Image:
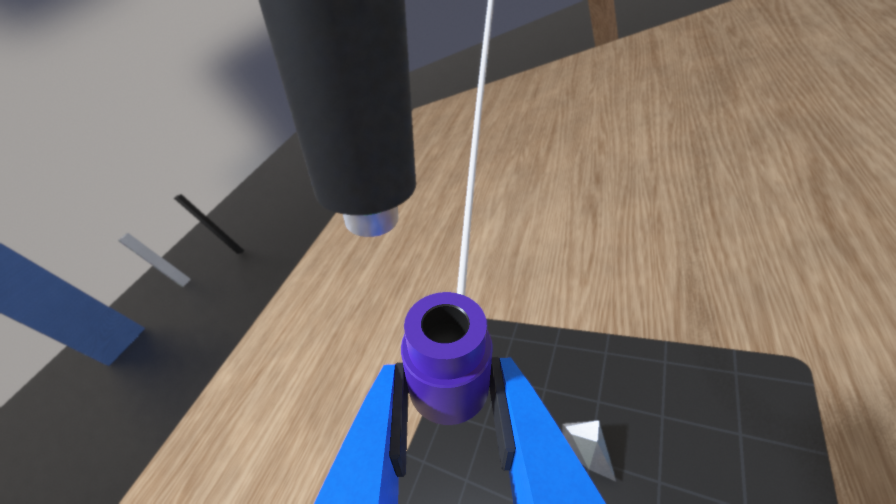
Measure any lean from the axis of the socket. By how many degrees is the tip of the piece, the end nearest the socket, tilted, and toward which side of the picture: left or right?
1.8° to the left

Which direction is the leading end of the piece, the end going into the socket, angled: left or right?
left

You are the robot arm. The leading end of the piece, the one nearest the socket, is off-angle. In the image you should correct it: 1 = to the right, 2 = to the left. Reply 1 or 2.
1

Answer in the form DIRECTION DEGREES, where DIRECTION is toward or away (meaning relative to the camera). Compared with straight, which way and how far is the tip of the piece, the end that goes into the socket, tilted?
away 1.5

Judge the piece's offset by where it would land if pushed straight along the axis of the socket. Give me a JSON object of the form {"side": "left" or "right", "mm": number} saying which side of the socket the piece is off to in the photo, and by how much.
{"side": "left", "mm": 10.0}

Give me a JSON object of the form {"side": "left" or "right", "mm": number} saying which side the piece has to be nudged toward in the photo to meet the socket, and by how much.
{"side": "right", "mm": 10.0}
